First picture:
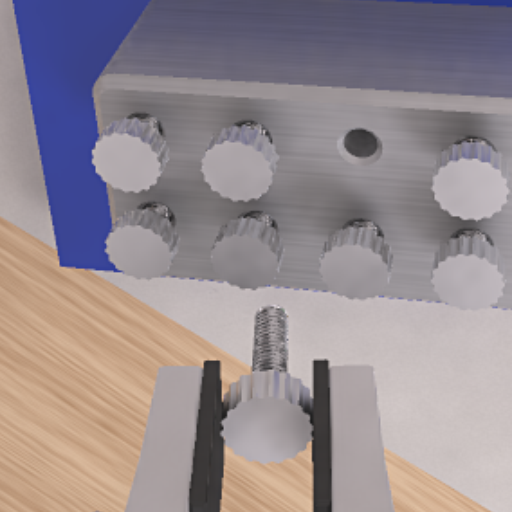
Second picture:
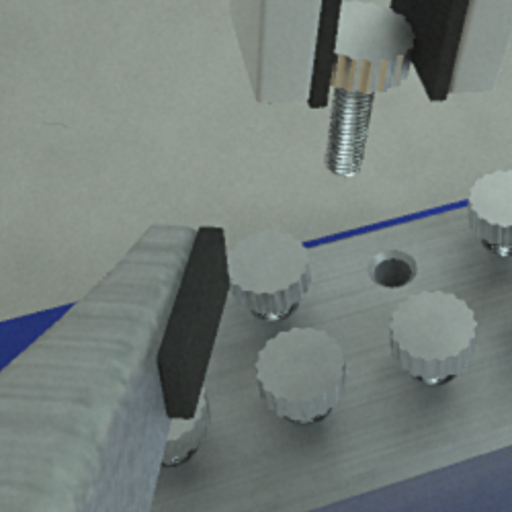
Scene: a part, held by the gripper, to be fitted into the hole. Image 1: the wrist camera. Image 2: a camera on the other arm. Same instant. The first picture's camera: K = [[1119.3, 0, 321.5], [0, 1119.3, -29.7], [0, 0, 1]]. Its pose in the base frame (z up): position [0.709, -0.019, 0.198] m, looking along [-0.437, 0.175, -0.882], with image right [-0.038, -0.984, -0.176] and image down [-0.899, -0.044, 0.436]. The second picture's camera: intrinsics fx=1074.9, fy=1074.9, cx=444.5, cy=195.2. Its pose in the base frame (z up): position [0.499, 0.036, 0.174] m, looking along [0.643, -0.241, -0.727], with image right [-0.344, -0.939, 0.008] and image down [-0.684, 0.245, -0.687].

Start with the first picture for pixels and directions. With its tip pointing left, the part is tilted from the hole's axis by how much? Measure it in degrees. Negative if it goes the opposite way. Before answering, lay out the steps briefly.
Tip at (271, 316)
20 mm back along its center line: (267, 427)
If it were straight, that would be at (238, 426)
The difference has a component of 27.9 px right
At about 7.77 px/mm, that's 27.9 / 7.77 = 3.6 mm
Its rear end leans asin(3.6 / 20) = 10° that way, so its tip points left
So: +10
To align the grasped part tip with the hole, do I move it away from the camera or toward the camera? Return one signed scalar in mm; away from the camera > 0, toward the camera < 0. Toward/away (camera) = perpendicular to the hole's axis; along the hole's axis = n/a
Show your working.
The first picture: tip at (271, 316), hole at (359, 146)
The second picture: tip at (342, 164), hole at (392, 268)
Let g be the gap along the axis, d the offset away from the first picture's camera, and s the offset to the right in the first picture
s ≈ -6.0 mm
In the first picture it looks 26.8 mm out along the axis: 0.59 g + 0.81 d + 0.02 s = 26.8
In the second picture it looks 13.4 mm out along the axis: 0.64 g - 0.77 d + 0.02 s = 13.4
Solving: g = 32.6 mm, d = 9.5 mm
So: -9.5
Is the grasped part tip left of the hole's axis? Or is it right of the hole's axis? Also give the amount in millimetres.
Left, 6.0 mm
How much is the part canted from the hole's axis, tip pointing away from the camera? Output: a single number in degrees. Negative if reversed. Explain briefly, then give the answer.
If it were straight, the part would be seen about 45° from end-on
It's seen about 43° from end-on
Its rear end leans 45 - 43 = 2° toward the camera, so its tip points away from the camera
So: +2
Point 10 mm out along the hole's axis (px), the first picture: (350, 182)
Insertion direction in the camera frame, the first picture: [0.18, -0.44, 0.88]
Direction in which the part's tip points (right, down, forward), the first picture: [-0.01, -0.43, 0.90]
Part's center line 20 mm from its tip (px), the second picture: (363, 34)
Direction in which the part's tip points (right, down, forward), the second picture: [-0.18, 0.73, 0.66]
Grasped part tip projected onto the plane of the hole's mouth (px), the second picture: (356, 320)
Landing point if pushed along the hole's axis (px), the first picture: (313, 180)
